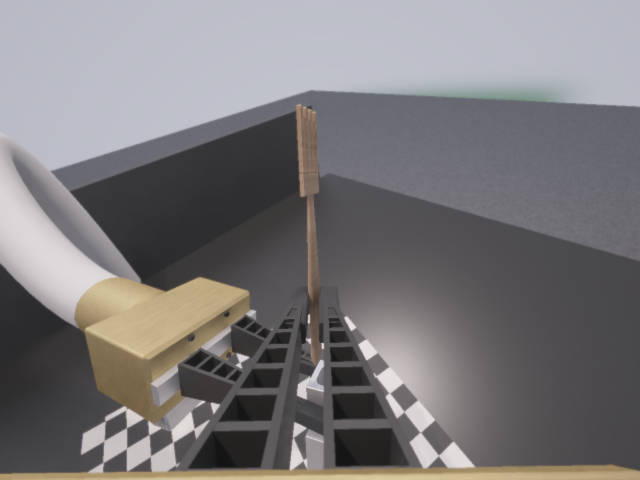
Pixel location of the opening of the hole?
[326, 375]
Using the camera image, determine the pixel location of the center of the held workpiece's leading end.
[317, 361]
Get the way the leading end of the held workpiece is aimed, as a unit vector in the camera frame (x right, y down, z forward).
[0.03, 0.97, 0.25]
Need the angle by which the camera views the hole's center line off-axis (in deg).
49
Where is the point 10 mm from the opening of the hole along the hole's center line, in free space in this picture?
[326, 361]
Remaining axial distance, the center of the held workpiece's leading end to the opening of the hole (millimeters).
17 mm
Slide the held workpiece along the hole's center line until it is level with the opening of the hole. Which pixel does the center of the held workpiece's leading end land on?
[318, 385]
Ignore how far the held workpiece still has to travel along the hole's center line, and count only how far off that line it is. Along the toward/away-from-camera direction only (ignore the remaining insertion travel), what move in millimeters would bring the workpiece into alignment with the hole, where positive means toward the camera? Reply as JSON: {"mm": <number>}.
{"mm": -8}
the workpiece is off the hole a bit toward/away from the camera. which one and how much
toward, 8 mm
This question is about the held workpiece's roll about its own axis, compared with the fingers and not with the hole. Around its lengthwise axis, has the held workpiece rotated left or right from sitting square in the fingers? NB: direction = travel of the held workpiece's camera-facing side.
Left
